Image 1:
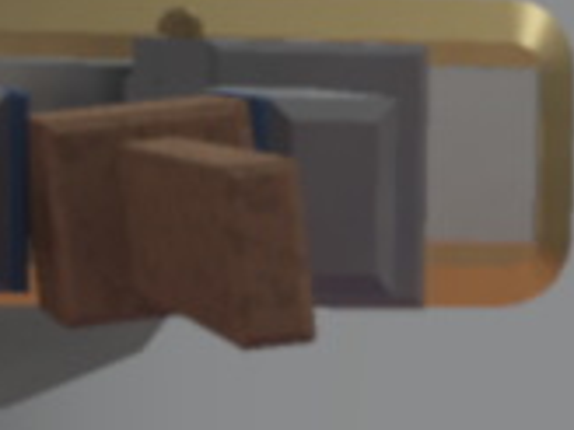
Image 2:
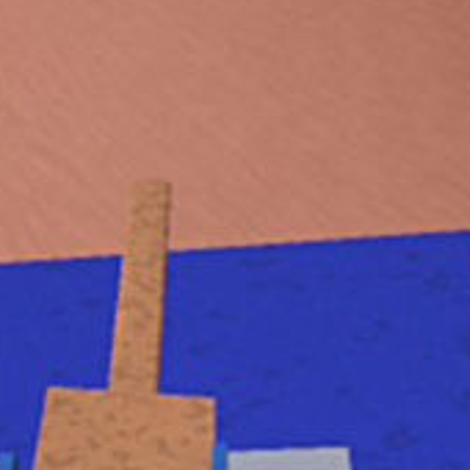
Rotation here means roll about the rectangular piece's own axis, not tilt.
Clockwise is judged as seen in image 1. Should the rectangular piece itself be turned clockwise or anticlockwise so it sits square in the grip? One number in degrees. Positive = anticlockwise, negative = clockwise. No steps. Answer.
-7
